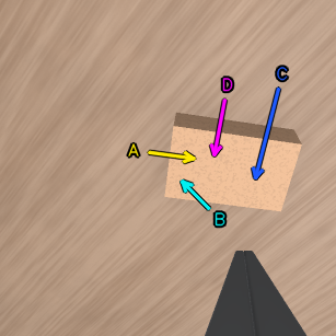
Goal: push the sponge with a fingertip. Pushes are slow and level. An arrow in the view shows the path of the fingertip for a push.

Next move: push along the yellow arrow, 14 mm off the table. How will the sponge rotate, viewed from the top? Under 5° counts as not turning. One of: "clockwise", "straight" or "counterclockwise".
straight

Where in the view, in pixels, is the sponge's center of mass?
(229, 163)

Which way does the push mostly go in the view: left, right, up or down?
right

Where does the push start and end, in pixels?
From (149, 152) to (193, 158)
